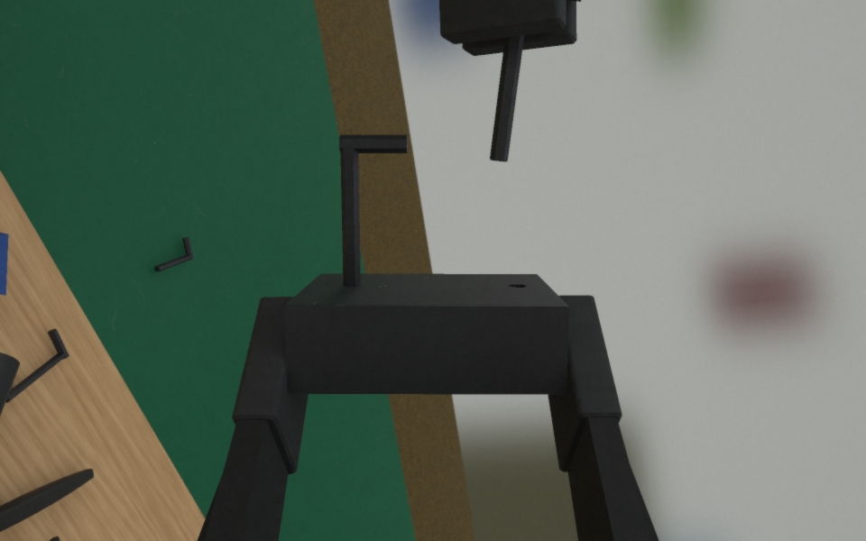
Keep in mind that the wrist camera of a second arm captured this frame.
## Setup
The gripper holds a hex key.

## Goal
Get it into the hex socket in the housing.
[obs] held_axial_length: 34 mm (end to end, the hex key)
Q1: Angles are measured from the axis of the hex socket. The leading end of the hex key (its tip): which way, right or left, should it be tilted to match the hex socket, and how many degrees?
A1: Right, 6°

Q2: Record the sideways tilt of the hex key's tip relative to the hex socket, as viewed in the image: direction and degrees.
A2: Left, 6°

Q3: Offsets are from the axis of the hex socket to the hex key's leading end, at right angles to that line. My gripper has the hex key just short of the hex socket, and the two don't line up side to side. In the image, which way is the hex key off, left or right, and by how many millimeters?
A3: Left, 4 mm

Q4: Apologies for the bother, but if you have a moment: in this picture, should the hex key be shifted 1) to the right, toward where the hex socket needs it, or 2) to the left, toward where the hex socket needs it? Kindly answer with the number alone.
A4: 1
